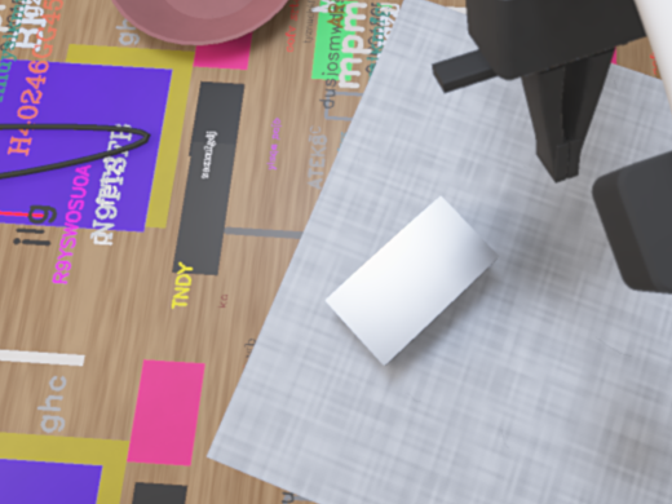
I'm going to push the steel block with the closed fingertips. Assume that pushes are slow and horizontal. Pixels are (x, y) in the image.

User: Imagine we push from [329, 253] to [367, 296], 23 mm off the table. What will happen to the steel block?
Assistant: It slides, and turns counterclockwise by about 20° (seen from above).
